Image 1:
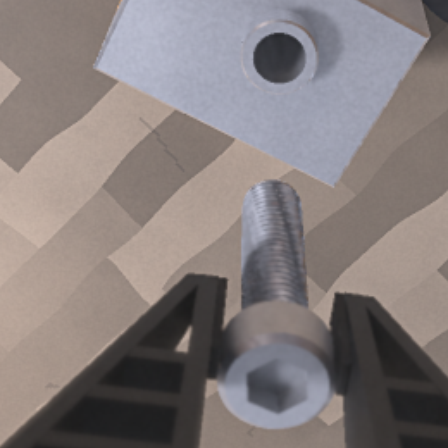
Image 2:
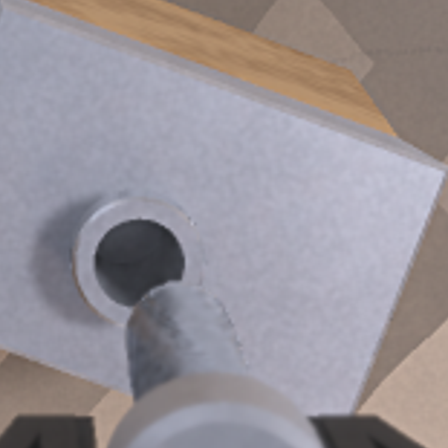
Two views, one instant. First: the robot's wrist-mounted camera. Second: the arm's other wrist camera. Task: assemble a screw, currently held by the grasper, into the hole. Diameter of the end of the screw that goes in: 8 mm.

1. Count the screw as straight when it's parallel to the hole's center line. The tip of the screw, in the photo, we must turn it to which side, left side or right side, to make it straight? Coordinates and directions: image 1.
right
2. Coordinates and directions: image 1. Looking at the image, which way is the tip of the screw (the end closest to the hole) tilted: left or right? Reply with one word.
left
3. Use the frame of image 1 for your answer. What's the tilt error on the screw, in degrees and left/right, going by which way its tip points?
2° left
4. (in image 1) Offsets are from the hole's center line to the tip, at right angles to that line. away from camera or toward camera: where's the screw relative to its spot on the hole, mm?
away from camera, 3.2 mm
